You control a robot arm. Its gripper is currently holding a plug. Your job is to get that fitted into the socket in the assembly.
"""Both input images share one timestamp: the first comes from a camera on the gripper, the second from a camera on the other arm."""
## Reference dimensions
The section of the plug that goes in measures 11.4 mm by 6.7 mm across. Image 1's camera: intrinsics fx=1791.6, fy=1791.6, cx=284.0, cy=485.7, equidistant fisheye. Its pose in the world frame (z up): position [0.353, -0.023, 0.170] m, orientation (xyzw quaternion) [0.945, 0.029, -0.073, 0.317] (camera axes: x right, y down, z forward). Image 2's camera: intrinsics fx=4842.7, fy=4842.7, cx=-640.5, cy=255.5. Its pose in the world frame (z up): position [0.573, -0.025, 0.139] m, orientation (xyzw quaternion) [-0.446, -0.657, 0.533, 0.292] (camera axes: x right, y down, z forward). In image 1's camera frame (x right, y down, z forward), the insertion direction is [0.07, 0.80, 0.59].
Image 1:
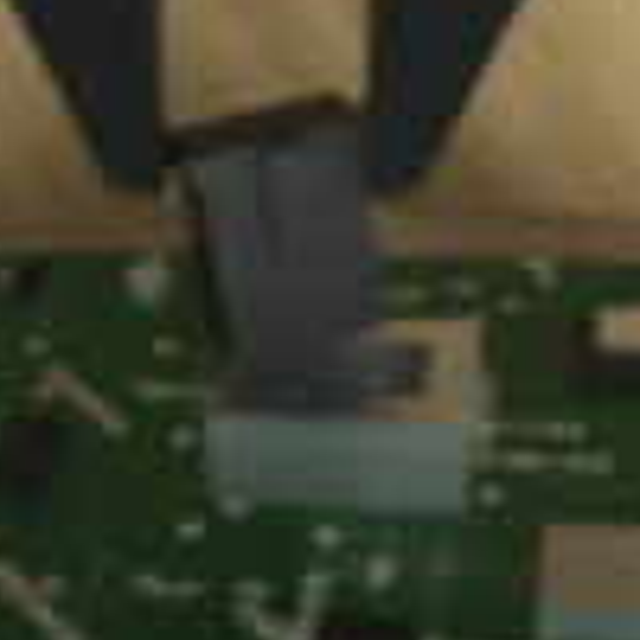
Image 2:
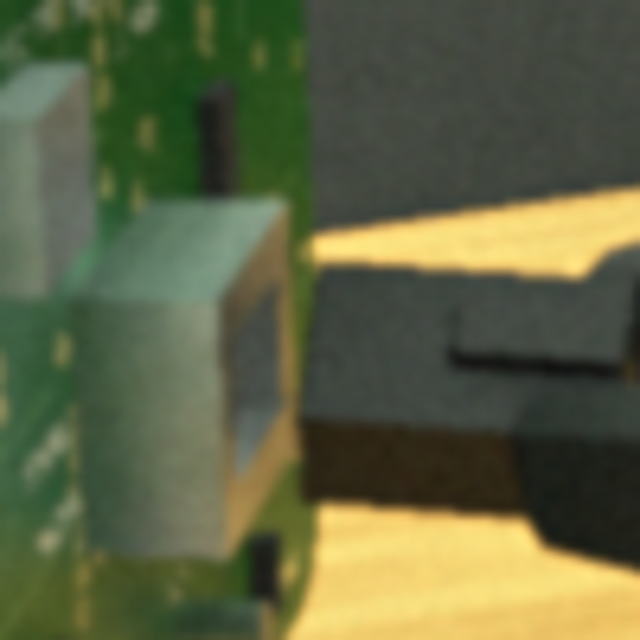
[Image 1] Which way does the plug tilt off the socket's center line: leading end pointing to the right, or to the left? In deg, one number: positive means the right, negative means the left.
4

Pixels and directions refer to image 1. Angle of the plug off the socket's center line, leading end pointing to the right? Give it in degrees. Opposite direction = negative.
4

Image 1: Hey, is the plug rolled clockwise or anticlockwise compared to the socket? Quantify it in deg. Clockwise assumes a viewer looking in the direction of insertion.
28 deg anticlockwise

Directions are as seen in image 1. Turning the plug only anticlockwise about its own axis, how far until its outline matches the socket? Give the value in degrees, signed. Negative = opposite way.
-28

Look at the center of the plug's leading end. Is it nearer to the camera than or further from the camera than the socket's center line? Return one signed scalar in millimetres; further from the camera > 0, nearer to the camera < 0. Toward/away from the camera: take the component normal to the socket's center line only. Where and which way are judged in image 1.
1.9

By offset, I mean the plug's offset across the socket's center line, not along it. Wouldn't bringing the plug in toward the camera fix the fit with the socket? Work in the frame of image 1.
Yes

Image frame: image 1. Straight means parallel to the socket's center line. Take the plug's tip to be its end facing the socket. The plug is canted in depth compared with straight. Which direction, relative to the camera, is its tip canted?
Toward the camera

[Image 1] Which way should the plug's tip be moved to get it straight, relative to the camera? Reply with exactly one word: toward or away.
away

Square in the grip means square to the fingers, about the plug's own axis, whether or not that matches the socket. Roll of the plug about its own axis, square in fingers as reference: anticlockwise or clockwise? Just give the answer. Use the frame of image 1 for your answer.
anticlockwise

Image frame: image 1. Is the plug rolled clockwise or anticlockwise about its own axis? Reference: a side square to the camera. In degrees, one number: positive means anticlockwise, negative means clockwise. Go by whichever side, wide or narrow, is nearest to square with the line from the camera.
15
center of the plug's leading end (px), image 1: (296, 333)
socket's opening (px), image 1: (345, 366)
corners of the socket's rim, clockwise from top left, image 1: (270, 336), (434, 341), (425, 398), (253, 392)
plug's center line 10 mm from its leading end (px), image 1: (276, 206)
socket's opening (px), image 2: (258, 376)
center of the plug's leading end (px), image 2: (307, 380)
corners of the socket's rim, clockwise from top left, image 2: (277, 273), (283, 408), (237, 482), (230, 341)
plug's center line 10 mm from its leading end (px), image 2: (504, 394)
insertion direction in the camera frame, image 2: [-0.93, -0.01, 0.37]
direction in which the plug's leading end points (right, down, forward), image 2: [-0.96, -0.07, 0.27]
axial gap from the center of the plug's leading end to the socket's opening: 1.8 mm
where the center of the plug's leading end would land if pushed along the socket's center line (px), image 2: (273, 379)
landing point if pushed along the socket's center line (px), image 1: (298, 354)
